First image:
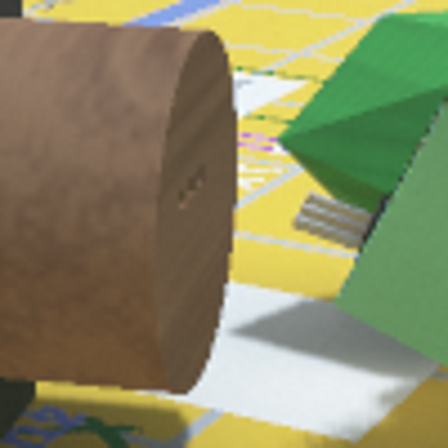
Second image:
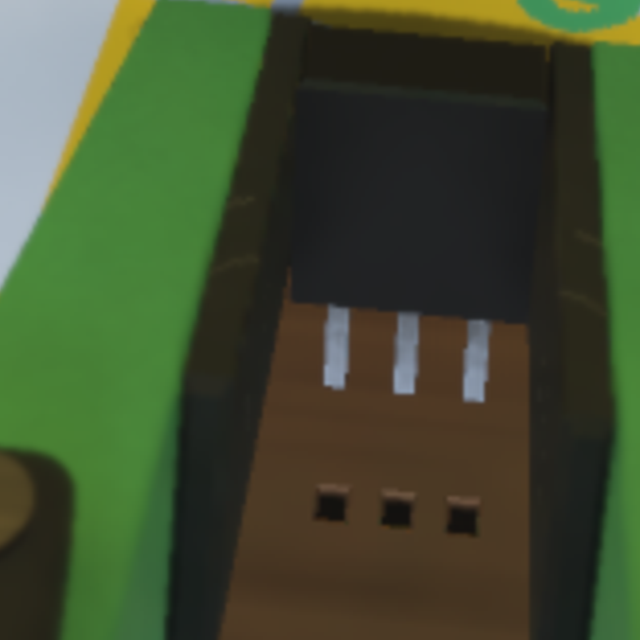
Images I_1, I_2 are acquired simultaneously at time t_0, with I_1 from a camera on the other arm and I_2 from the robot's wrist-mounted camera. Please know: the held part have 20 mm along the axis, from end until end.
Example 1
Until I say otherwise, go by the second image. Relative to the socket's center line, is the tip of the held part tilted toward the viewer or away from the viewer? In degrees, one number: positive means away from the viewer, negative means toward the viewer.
-16
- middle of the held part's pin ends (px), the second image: [404, 385]
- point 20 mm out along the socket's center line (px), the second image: [406, 312]
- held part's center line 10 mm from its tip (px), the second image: [414, 229]
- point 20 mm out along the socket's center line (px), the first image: [403, 201]
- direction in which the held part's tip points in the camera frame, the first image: [-0.94, -0.34, 0.06]
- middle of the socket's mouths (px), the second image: [397, 510]
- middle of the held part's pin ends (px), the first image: [300, 208]
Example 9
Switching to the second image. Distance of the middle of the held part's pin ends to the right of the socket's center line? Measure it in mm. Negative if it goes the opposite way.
0.1
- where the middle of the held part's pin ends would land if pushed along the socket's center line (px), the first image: [192, 200]
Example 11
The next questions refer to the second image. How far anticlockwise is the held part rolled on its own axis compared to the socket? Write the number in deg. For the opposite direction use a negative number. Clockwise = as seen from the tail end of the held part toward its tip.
0
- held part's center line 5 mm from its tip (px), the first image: [350, 226]
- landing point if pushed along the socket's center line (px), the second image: [399, 481]
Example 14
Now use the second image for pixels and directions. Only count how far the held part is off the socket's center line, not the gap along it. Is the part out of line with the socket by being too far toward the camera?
No
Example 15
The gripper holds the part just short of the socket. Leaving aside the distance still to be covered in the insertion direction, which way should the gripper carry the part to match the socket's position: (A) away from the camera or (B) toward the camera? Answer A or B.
B
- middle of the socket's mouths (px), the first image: [192, 186]
